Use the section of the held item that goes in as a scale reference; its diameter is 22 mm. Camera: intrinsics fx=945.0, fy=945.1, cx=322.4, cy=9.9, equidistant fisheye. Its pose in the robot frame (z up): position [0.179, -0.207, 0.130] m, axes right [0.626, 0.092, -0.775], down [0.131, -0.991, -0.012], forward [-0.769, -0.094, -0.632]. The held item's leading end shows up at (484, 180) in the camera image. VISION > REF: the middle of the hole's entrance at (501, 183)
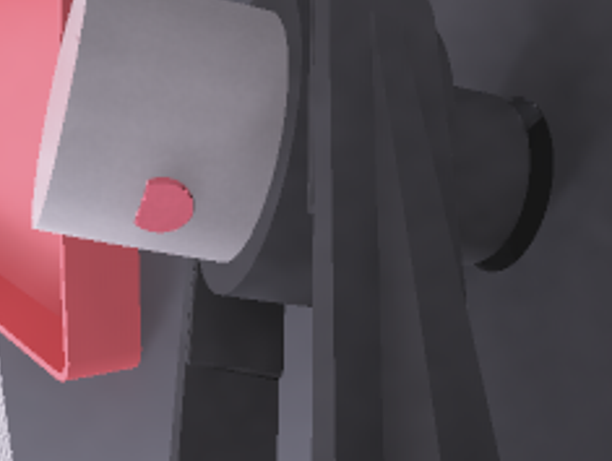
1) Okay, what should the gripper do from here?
It's lined up and straight, so guide it straight in.
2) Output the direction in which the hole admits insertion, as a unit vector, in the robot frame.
[0.36, -0.18, -0.92]
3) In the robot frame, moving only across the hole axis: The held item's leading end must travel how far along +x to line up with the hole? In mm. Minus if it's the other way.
-0.1
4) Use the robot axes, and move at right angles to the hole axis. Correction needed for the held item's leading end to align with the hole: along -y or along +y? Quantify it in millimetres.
0.0 mm
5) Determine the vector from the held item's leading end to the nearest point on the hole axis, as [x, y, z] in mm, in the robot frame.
[-0.1, 0.0, 0.0]
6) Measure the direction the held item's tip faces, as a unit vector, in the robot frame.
[0.36, -0.17, -0.92]
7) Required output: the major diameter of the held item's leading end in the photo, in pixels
162 px
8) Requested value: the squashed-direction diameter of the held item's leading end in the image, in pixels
82 px
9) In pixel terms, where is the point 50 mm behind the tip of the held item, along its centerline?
(92, 104)
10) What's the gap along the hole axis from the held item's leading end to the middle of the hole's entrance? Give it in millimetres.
2.7 mm
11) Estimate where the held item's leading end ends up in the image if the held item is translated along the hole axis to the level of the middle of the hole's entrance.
(501, 183)
